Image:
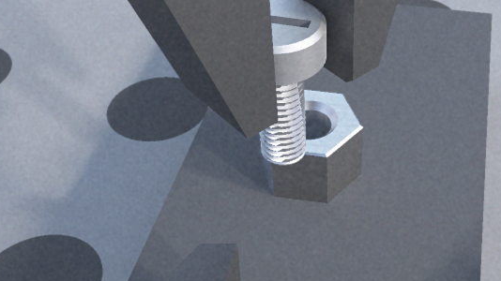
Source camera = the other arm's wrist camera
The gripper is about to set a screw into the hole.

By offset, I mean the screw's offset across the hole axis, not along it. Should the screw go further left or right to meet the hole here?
right
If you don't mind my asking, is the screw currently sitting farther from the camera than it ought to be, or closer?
closer
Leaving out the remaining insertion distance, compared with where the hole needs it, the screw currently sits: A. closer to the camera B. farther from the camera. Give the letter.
A
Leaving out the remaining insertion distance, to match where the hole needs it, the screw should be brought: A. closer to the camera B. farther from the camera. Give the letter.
B
